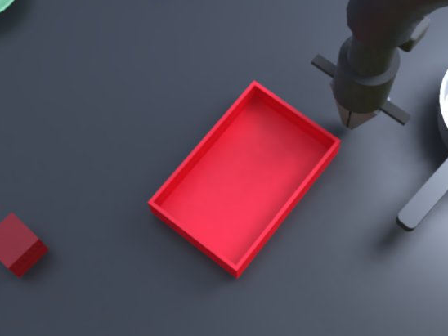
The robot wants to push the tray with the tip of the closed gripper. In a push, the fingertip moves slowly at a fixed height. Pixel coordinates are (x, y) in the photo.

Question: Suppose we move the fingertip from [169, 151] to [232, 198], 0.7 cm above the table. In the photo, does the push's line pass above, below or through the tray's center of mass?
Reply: Below it

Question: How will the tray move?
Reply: It slides, and turns counterclockwise by about 20° (seen from above).
